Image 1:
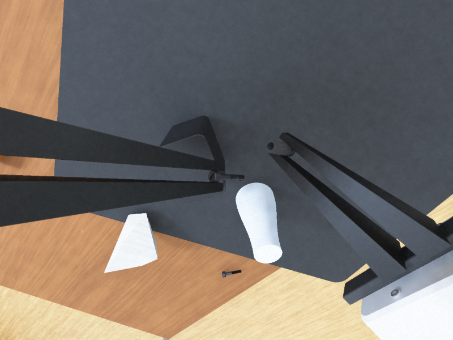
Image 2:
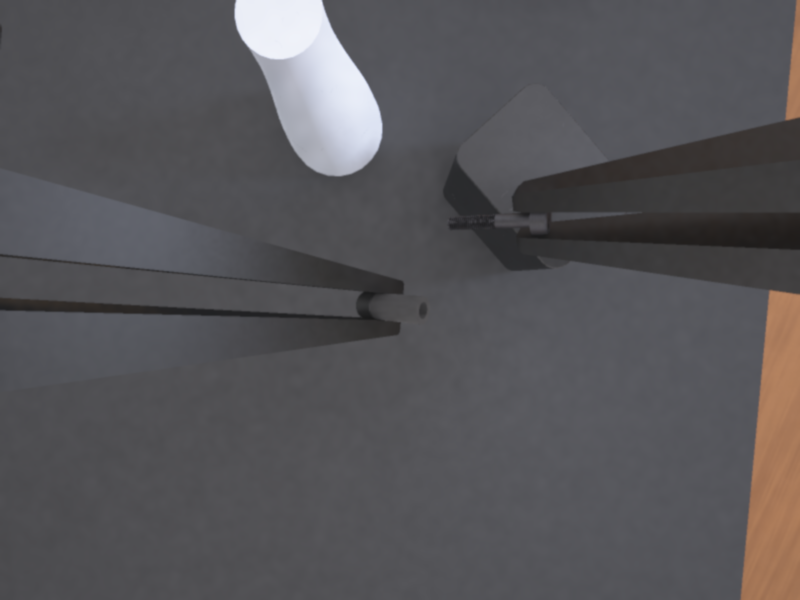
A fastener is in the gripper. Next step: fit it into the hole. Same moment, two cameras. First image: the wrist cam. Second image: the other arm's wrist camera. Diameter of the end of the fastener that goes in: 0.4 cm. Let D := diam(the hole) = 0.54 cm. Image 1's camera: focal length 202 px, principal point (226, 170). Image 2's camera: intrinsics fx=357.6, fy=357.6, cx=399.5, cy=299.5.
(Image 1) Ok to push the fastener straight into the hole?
No. Move the fastener 23.4 mm toward the top of the picture and 12.5 mm toward the viewer. Then guide it straight in.
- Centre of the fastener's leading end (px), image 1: (243, 177)
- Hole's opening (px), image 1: (270, 146)
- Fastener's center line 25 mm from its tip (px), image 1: (214, 176)
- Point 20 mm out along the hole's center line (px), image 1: (249, 141)
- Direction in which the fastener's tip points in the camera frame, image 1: [0.76, 0.06, 0.65]
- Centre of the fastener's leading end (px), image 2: (450, 223)
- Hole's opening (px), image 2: (423, 310)
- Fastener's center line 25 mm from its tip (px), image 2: (539, 219)
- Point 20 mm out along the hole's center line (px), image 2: (485, 316)
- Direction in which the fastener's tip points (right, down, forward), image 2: [-0.84, -0.07, 0.53]
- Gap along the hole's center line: 8.3 mm
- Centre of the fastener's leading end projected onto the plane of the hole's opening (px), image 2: (425, 224)
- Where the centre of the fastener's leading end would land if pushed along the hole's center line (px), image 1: (251, 178)
